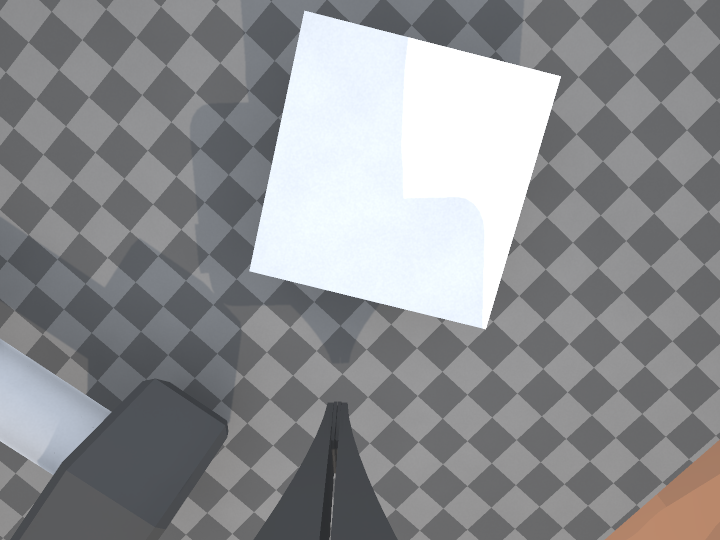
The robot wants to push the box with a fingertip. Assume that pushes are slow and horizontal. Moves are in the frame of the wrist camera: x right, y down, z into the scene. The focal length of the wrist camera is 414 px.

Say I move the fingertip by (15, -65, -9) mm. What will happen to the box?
It slides along with almost no turn.
